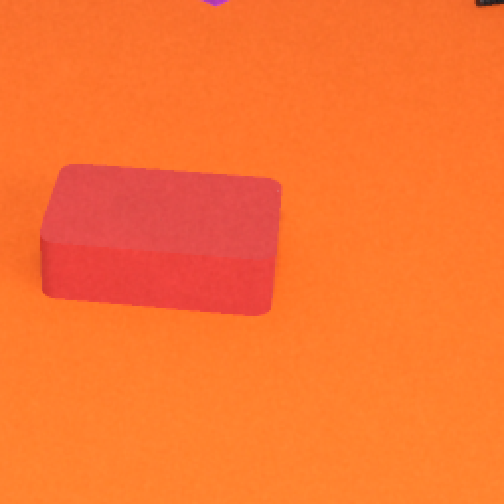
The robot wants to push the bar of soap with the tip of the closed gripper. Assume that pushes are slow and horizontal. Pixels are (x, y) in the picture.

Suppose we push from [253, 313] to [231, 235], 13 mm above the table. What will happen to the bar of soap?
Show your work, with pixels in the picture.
In the picture, it goes mostly up.
The center of mass is at [162, 237].
The push's line passes right of the center of mass.
Pushing up, right of the center of mass, turns it counterclockwise.
Answer: It slides, and turns counterclockwise by about 30° (seen from above).
